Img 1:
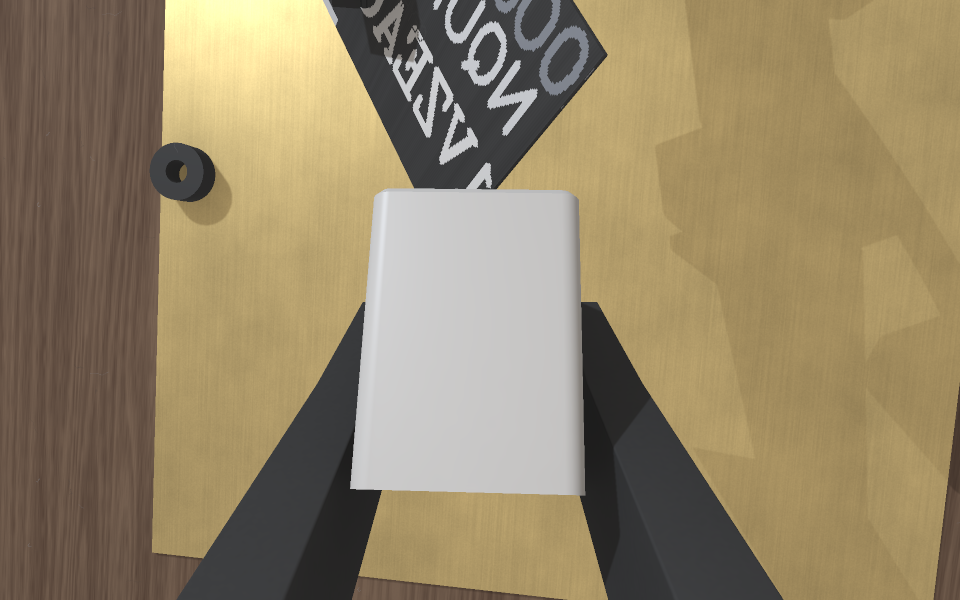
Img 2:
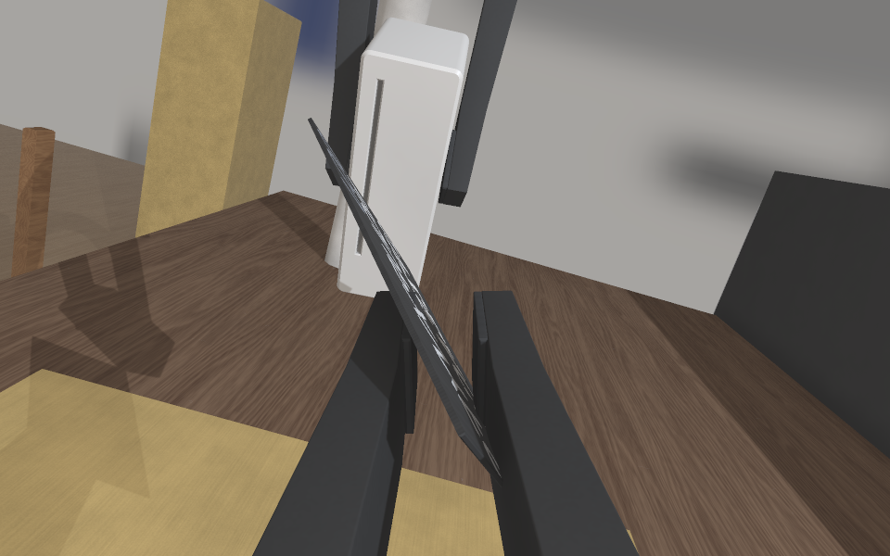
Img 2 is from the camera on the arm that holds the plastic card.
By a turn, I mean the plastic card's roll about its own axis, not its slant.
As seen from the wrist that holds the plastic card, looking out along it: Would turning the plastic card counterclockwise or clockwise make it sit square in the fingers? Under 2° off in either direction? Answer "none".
Clockwise
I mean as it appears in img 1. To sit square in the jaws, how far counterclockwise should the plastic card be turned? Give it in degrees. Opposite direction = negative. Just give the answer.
22
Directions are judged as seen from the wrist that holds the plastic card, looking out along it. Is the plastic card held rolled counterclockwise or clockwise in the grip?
Counterclockwise
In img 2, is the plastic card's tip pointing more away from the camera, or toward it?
Away
